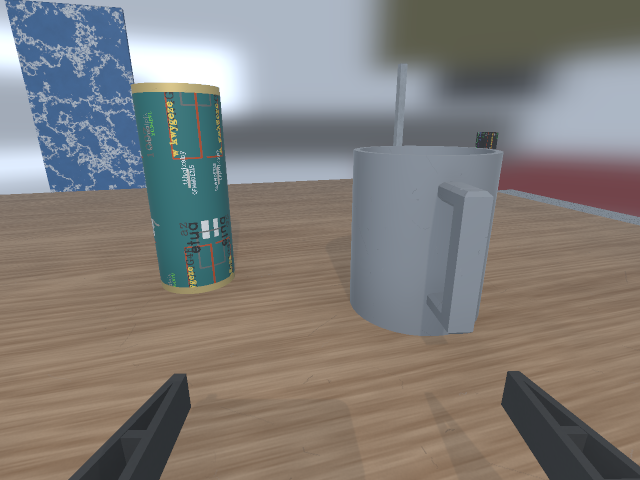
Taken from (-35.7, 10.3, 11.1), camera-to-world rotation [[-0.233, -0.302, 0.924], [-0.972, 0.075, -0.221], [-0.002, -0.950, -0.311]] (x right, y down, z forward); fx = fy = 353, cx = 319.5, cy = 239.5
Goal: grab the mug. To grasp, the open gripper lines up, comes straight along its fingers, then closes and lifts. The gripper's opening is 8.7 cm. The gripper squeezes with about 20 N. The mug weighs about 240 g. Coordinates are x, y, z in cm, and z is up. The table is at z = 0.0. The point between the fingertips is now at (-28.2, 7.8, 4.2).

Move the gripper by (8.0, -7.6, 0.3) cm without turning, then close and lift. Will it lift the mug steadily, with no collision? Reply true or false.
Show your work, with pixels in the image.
Open fingertips: (355, 256) and (519, 255)
Their height above the table: 4.5 cm
Way in: clear.
The fingers overlap it by 3.5 cm from their tips.
Width at the pads: 3.1 cm
Once gripped, the pads press on it head-on.
Weight: about 240 g
Center of mass: (419, 244)
The pads can hold that.
Answer: true
